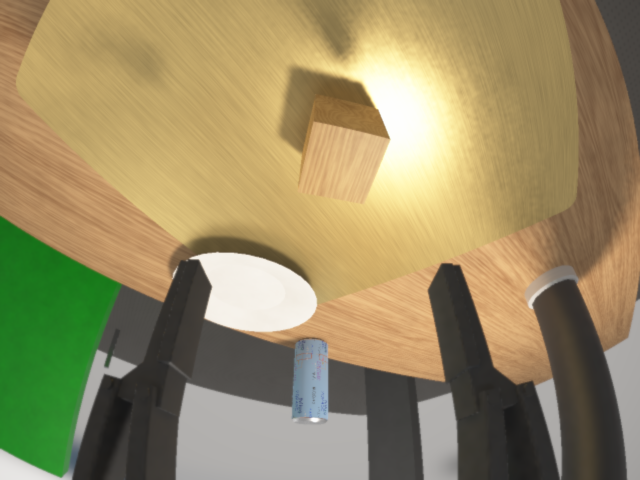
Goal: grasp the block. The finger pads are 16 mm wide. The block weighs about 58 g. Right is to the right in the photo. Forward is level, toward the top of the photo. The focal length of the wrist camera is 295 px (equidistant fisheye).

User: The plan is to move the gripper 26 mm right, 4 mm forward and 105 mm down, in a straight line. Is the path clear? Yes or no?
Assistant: Yes

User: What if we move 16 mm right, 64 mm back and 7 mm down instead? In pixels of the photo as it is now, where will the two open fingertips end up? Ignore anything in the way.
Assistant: (268, 328) and (422, 328)

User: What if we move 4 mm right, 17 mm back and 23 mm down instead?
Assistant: (234, 256) and (419, 259)

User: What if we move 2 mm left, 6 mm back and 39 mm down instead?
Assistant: (227, 218) and (408, 220)

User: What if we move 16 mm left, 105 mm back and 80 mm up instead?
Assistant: (218, 470) and (366, 478)
